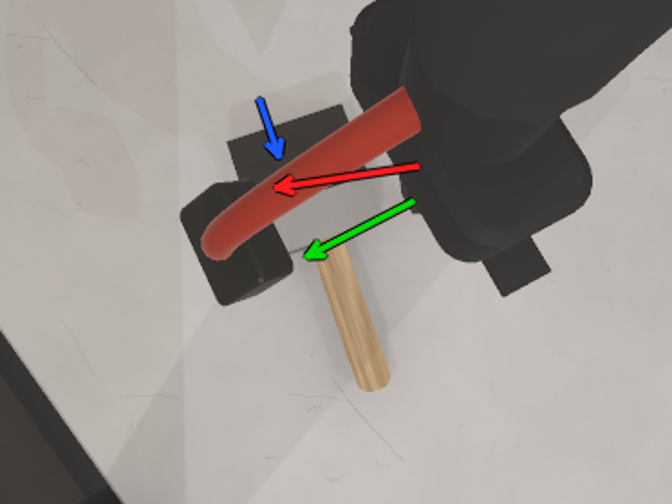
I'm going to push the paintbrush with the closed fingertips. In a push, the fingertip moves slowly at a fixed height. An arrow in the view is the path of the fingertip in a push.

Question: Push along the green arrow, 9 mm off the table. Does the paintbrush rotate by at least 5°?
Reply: Yes.
